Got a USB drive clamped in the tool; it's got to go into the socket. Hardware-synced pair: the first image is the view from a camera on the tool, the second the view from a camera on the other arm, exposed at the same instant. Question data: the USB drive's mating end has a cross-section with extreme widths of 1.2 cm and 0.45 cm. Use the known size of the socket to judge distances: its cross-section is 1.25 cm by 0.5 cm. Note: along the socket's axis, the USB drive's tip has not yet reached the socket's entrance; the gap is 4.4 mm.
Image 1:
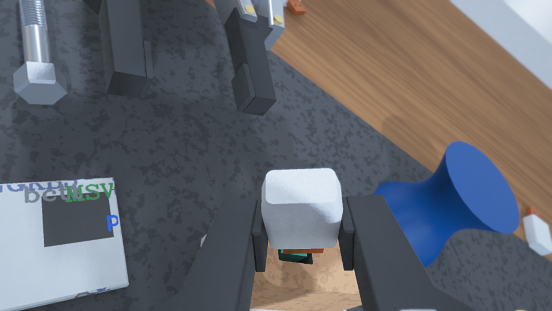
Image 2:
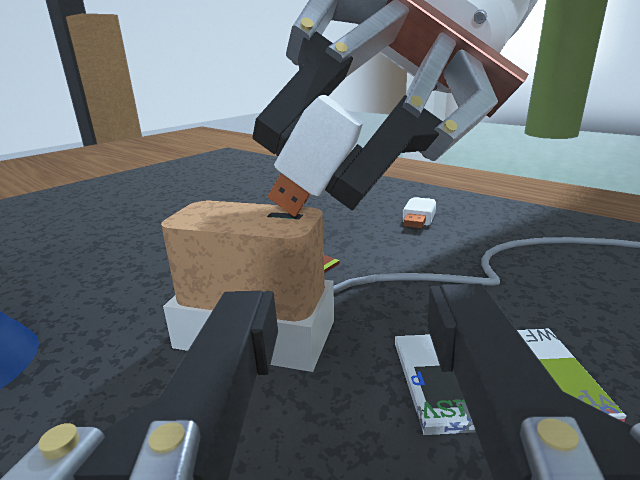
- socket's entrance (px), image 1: (295, 254)
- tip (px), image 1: (303, 246)
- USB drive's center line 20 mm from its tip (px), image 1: (302, 220)
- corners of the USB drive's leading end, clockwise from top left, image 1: (283, 240), (322, 239), (323, 253), (283, 254)
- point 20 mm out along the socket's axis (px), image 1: (333, 232)
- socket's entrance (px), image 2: (285, 215)
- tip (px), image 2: (282, 205)
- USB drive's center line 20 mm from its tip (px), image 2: (310, 159)
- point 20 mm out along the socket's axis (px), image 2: (281, 160)
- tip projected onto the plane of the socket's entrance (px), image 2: (283, 216)
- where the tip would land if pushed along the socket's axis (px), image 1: (295, 251)

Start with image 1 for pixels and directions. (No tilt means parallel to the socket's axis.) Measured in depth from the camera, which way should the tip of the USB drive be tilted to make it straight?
Toward the camera

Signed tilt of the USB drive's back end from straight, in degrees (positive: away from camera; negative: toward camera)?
-29°

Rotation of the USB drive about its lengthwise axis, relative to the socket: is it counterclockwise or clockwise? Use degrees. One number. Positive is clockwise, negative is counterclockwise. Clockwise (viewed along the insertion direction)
+2

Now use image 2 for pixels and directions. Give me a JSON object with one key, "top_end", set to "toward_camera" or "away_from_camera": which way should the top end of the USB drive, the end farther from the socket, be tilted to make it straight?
{"top_end": "away_from_camera"}

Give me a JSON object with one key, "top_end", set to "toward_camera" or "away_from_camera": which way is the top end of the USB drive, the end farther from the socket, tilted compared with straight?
{"top_end": "toward_camera"}
